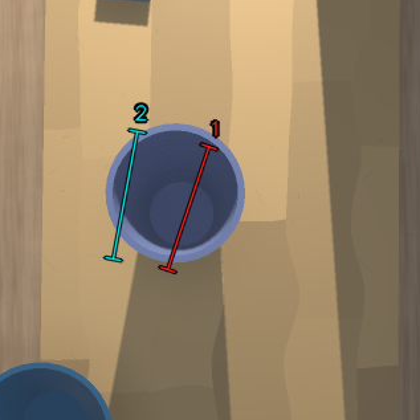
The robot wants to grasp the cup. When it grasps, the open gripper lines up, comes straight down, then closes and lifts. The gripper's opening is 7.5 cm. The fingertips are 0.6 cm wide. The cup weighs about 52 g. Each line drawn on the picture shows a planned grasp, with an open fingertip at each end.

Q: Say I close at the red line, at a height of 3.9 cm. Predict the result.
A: It's held firmly, and lifts cleanly.
